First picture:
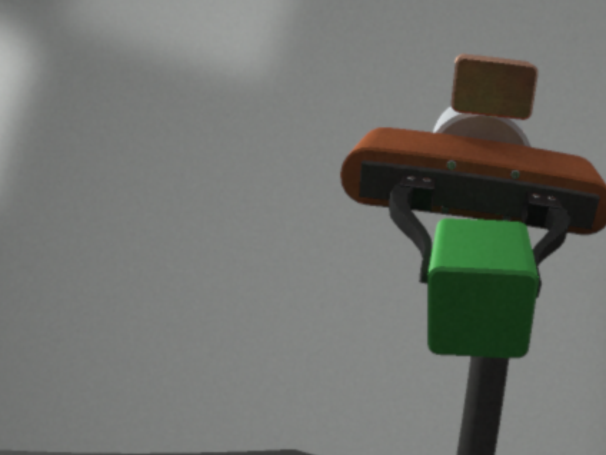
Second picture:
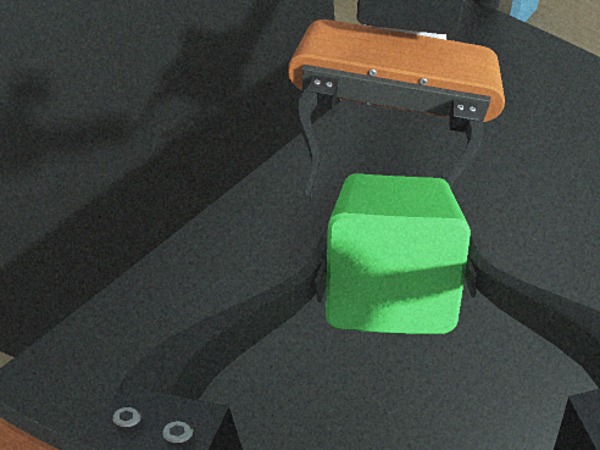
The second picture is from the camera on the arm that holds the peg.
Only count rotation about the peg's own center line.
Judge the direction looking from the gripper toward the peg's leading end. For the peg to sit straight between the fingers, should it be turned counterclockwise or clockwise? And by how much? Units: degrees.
counterclockwise, 5°

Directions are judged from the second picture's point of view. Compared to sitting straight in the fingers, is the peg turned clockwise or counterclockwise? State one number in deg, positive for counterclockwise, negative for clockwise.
-5
